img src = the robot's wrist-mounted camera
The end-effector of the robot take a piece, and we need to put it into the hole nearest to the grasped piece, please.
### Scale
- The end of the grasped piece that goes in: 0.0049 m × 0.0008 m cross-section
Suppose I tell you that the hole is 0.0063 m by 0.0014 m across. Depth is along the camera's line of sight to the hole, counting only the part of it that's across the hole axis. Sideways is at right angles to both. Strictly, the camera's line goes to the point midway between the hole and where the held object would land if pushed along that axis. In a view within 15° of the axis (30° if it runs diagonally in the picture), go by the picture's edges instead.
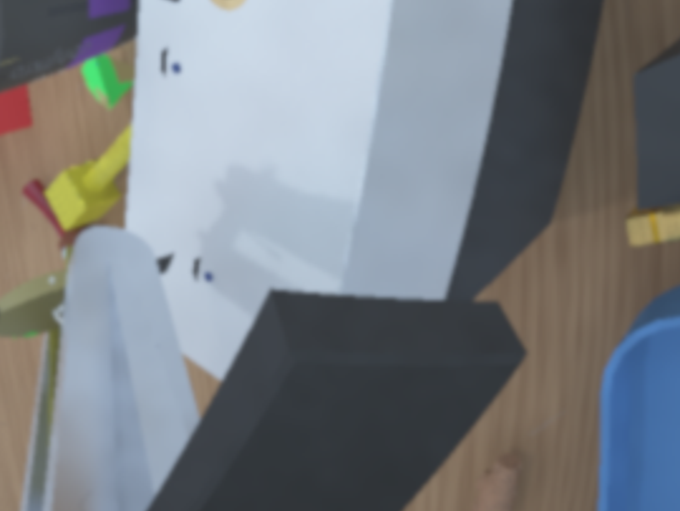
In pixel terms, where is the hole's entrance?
[196, 268]
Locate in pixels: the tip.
[169, 261]
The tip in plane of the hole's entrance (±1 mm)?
No
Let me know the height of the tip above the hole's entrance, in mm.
7.7
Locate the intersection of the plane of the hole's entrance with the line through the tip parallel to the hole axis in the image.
[200, 246]
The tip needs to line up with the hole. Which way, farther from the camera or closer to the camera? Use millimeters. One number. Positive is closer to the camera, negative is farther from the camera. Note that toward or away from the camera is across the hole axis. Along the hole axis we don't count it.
-4.0
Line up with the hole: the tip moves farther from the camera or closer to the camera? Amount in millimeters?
4.0 mm farther
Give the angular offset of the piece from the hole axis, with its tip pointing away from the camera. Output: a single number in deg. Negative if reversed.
3.7
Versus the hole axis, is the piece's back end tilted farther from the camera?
No
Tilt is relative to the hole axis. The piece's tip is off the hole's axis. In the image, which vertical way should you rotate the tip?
Up
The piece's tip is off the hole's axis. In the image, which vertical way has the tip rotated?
Down
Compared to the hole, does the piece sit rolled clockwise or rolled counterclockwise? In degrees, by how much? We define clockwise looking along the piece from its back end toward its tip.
Unclear from this view: somewhere between 39.0° clockwise and 2.0° clockwise. I'd look again from closer, or from another side.
